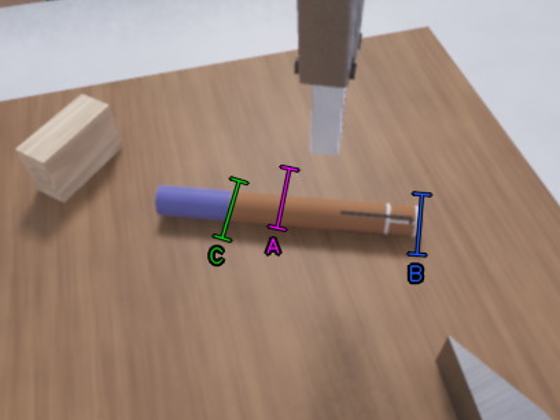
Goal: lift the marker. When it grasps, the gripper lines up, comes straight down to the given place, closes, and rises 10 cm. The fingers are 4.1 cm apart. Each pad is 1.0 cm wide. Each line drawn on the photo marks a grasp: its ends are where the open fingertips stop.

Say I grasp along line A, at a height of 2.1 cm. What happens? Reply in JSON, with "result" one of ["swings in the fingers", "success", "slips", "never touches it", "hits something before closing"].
{"result": "never touches it"}
